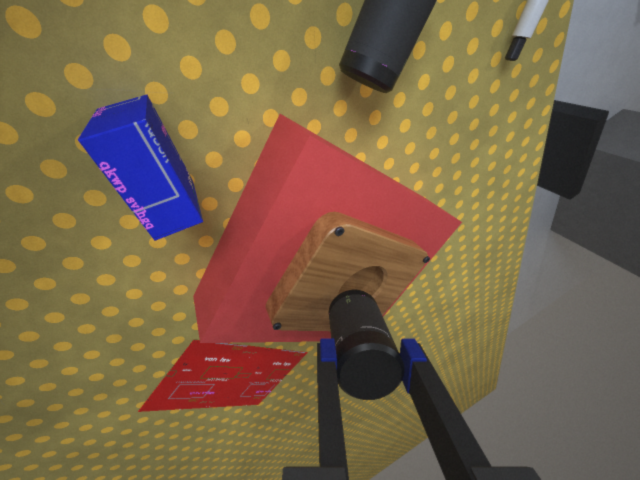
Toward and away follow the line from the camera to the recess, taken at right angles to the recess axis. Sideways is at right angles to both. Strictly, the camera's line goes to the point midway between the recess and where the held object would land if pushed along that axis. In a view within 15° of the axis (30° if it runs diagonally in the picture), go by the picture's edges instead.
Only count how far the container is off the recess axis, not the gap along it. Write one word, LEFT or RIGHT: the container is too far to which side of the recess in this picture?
LEFT

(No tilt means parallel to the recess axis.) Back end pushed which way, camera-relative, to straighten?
Away from the camera.

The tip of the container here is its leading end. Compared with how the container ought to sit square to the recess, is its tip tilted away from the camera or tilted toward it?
Away from the camera

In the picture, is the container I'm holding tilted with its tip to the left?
No

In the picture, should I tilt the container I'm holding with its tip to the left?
Yes

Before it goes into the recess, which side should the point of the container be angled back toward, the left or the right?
It should be angled back toward the left.
